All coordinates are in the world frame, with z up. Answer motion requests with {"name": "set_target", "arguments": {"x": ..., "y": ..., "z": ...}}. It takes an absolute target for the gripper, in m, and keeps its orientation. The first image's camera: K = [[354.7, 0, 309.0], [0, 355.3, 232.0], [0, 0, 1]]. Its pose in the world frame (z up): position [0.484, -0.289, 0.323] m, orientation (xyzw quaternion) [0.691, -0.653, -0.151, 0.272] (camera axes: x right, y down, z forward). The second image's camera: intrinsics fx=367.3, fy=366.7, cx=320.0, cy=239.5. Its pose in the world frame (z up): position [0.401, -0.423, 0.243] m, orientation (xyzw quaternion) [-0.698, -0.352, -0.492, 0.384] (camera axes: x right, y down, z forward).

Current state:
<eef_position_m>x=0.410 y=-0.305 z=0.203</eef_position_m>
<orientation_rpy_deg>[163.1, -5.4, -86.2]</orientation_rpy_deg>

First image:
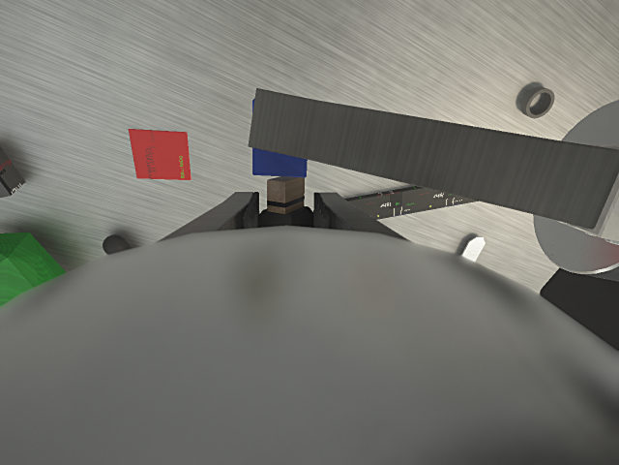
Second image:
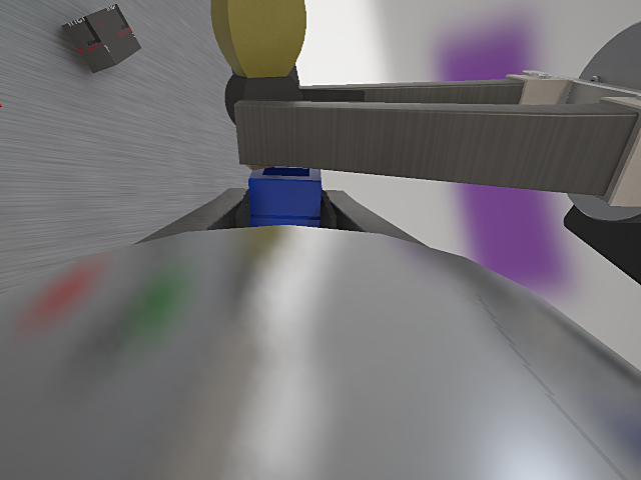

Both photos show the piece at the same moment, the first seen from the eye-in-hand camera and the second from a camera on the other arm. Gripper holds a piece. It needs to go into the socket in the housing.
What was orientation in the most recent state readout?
[163.1, -5.4, -86.2]

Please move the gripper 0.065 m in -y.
{"name": "set_target", "arguments": {"x": 0.410, "y": -0.370, "z": 0.203}}
